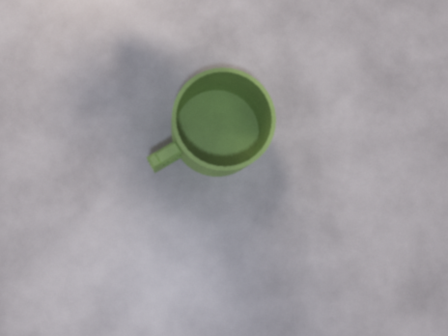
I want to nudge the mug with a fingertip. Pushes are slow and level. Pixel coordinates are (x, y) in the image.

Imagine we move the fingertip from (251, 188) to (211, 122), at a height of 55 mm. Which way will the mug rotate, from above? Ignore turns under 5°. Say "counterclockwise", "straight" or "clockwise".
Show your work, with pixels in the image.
In the image, it goes mostly up.
The center of mass is at (213, 129). Projected to the push's height, it's at (215, 125).
The push's line passes through the center of mass.
Pushing up, through the center of mass, slides it with almost no turn.
Answer: straight
